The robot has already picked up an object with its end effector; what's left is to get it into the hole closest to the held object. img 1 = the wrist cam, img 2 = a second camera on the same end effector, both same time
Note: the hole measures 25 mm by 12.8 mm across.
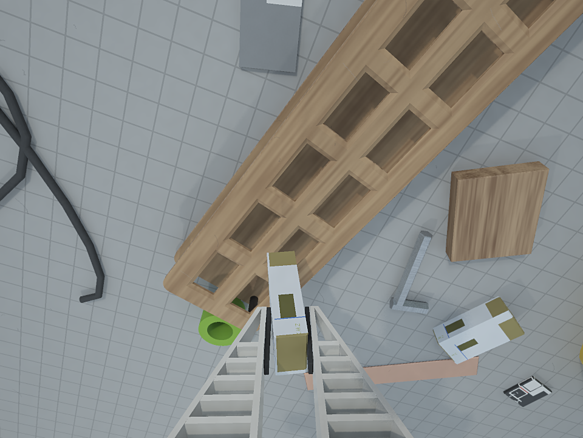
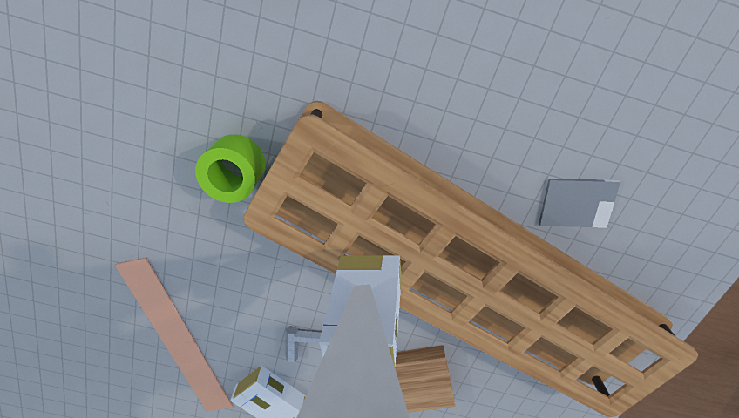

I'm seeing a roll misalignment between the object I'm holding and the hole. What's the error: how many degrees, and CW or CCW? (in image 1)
37° CCW
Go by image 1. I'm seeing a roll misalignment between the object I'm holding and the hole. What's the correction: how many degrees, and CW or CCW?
37° CW
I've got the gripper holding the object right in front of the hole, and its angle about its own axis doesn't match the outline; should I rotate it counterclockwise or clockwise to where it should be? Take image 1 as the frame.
Rotate it 37° clockwise.
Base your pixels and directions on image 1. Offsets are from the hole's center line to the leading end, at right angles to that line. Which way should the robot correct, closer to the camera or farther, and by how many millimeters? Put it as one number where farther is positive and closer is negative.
-0.9 mm
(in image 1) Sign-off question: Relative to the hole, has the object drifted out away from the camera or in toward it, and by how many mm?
Out away from the camera, 0.9 mm
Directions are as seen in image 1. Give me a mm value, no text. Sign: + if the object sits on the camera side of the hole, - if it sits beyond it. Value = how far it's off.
-0.9
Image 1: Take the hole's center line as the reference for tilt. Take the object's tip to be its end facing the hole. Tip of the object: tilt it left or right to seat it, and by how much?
Right by 7°
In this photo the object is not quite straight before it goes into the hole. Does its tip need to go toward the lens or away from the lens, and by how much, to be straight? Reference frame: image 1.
Away from the lens, 5°
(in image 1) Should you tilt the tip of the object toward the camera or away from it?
away
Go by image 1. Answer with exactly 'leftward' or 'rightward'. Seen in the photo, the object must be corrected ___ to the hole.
rightward
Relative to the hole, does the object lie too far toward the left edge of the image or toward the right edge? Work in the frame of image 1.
It lies too far toward the left edge.
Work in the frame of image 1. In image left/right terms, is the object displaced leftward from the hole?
Yes
